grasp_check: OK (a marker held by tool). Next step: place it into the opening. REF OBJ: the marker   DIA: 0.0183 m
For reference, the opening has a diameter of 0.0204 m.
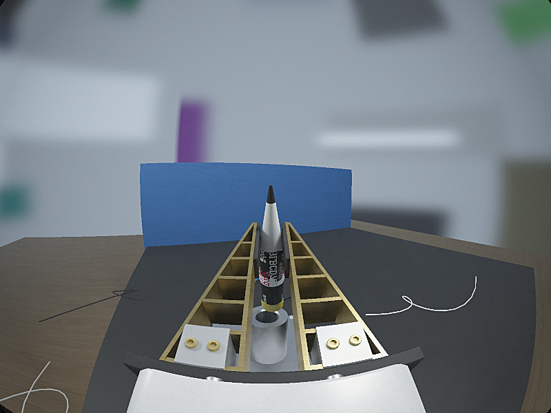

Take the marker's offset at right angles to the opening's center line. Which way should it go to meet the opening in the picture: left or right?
Left
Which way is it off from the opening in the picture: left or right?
Right
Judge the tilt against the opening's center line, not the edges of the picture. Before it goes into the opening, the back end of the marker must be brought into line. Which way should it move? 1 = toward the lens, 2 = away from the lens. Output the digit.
2
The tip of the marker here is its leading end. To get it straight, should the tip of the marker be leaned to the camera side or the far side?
Lean it 19° to the camera side.
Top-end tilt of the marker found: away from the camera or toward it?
The top end is tilted 19° toward the camera.
